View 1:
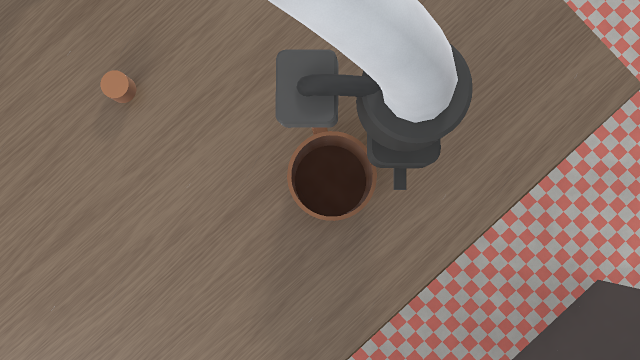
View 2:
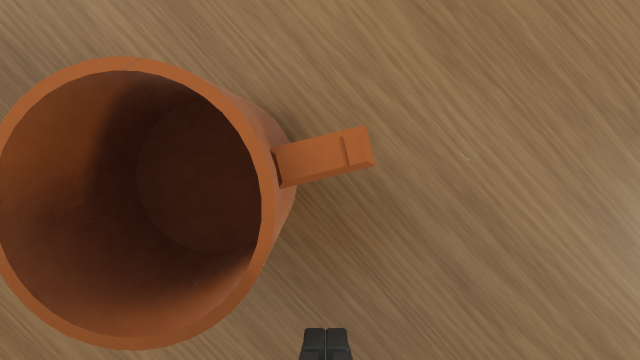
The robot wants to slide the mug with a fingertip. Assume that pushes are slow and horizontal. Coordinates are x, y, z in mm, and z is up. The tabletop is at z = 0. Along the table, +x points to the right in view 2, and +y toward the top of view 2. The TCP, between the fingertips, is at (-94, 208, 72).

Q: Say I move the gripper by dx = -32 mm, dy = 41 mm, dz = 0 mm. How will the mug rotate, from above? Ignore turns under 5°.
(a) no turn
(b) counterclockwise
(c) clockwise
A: a

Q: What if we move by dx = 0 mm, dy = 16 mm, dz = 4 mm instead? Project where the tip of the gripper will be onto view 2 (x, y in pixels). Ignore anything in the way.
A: (325, 316)

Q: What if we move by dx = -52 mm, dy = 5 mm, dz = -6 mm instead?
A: (171, 334)

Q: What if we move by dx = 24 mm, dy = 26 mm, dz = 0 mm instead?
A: (400, 280)

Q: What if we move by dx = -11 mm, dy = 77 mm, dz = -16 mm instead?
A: (293, 123)

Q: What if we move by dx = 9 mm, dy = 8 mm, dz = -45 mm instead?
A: (346, 291)
